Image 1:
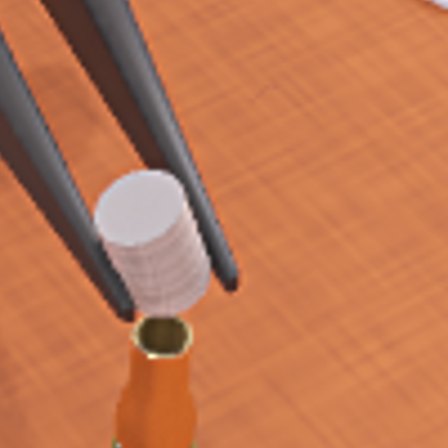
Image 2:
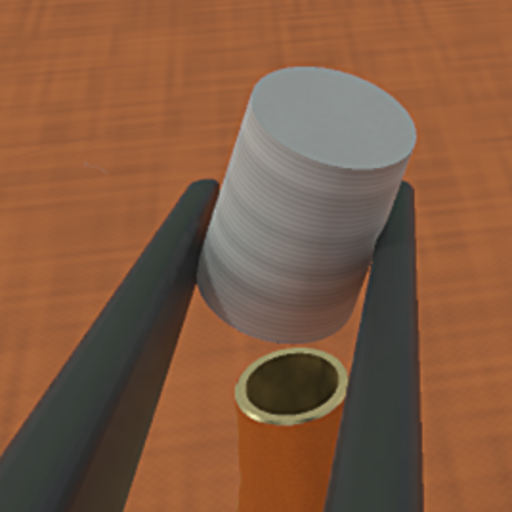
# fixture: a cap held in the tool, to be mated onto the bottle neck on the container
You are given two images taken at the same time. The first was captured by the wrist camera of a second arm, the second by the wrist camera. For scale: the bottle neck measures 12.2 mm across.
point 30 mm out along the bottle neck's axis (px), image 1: [172, 222]
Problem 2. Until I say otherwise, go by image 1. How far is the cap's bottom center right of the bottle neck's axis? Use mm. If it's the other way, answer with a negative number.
0.3
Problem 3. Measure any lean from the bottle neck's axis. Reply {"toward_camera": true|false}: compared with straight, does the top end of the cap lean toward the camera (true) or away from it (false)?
{"toward_camera": true}
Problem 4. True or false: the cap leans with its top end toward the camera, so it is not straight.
True
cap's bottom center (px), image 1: [168, 281]
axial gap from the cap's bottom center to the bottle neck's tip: 13.0 mm
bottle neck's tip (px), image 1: [162, 334]
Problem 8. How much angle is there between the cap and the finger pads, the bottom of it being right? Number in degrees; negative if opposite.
18
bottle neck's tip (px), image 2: [292, 383]
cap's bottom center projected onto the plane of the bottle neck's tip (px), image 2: [281, 392]
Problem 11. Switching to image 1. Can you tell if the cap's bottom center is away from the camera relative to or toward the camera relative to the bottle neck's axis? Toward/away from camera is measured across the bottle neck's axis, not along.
away
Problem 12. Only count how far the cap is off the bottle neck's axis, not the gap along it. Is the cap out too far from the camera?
Yes
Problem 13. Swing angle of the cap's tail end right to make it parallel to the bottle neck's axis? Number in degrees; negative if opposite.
18
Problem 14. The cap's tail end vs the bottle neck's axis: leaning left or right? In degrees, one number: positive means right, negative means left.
-18
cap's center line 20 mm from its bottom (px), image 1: [141, 213]
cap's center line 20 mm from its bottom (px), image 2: [330, 128]
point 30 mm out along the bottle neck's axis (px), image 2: [280, 134]
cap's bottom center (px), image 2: [275, 287]
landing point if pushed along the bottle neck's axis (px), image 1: [164, 327]
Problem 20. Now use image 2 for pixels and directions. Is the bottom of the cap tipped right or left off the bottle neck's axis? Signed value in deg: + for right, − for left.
-18
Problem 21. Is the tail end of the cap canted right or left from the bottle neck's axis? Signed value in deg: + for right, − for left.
18
